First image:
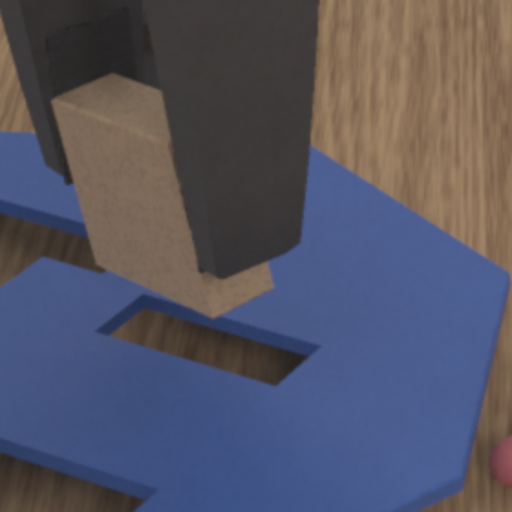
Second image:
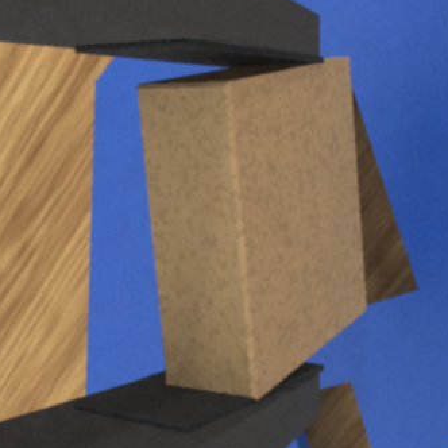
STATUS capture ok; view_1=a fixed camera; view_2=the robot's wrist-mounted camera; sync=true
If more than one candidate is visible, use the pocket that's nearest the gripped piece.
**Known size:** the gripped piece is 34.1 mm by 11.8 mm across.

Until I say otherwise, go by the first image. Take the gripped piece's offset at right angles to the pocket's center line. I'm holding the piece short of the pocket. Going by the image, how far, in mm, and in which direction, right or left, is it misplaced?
2.7 mm, left
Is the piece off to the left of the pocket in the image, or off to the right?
It's off to the left.
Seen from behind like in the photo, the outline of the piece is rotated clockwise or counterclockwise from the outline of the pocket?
clockwise
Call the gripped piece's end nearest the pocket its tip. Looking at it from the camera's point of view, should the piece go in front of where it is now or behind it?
behind
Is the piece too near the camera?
Yes
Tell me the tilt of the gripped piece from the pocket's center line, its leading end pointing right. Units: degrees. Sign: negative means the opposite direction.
+7
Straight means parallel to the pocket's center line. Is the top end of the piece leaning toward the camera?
No
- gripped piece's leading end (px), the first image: [184, 278]
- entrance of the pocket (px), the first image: [207, 338]
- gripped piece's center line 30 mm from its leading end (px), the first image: [139, 106]
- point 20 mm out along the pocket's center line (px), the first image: [196, 233]
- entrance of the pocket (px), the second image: [342, 186]
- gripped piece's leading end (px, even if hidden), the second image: [319, 184]
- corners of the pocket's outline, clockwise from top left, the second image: [272, 92], [343, 60], [418, 289], [341, 313]
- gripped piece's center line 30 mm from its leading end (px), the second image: [194, 242]
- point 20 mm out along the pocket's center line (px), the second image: [270, 194]
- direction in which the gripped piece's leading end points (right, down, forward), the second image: [0.45, -0.15, 0.88]
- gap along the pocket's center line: 13.7 mm
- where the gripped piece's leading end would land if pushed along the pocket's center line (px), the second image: [365, 179]
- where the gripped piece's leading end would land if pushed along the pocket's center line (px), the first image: [192, 350]
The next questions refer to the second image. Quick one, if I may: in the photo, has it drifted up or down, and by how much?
Up, 0.7 mm
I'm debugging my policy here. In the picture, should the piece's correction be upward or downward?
Downward
